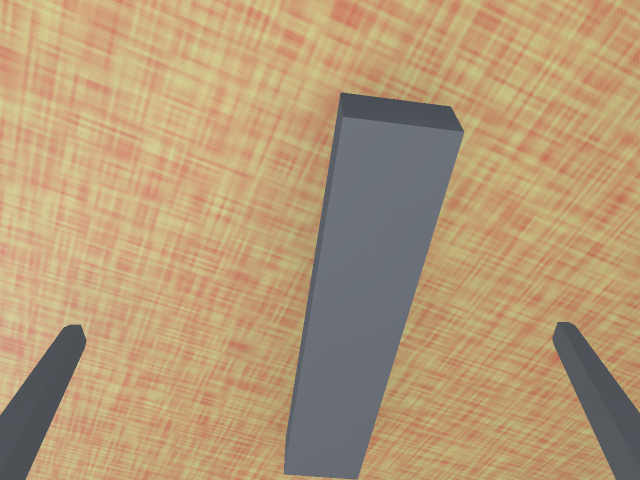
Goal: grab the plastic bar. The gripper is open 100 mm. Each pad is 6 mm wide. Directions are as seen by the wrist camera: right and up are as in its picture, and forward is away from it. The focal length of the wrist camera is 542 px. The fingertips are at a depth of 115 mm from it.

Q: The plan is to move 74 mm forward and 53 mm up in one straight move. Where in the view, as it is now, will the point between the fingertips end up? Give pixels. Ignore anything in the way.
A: [318, 145]

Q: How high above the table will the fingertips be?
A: -11 mm

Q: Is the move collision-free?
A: No.

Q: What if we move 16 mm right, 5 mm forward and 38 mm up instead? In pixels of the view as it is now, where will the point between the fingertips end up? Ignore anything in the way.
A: [392, 155]

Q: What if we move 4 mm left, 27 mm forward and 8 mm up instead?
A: [305, 284]
